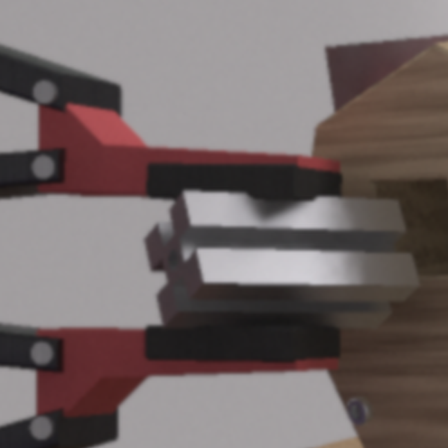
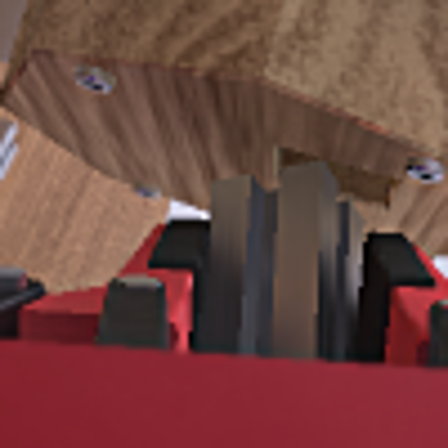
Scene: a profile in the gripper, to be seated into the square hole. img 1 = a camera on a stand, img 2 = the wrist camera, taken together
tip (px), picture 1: [386, 264]
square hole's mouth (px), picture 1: [415, 229]
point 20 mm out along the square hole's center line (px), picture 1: [350, 245]
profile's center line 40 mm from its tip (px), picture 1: [208, 260]
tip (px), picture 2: [289, 201]
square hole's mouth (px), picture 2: [333, 179]
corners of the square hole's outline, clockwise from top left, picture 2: [278, 147], [396, 179], [382, 207], [276, 179]
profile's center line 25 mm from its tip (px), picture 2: [283, 334]
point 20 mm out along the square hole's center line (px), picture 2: [304, 288]
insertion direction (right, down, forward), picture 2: [0.25, -0.96, 0.09]
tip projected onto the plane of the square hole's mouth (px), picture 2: [299, 164]
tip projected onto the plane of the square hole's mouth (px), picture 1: [408, 259]
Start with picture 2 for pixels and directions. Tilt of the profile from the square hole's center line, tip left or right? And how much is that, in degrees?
left, 11 degrees
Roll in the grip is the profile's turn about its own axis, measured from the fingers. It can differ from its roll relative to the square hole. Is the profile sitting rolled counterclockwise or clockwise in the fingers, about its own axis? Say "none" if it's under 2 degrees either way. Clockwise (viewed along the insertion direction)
counterclockwise
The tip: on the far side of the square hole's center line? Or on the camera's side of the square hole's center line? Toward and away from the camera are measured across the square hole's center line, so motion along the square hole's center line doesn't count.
camera's side
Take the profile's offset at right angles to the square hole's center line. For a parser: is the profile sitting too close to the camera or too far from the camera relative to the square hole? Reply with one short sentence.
It is too close to the camera.
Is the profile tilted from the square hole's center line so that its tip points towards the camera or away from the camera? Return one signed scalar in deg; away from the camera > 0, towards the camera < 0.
18
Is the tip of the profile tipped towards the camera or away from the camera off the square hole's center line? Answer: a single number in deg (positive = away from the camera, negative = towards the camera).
18
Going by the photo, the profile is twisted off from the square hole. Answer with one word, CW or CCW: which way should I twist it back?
CW
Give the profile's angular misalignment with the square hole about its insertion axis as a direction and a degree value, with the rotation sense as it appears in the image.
anticlockwise 27 deg
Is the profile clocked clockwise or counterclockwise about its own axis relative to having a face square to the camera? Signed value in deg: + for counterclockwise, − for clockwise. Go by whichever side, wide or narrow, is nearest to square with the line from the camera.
25
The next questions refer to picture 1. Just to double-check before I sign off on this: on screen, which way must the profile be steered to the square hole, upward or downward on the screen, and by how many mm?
Upward, 5.7 mm
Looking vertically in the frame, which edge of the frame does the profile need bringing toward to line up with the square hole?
The top edge
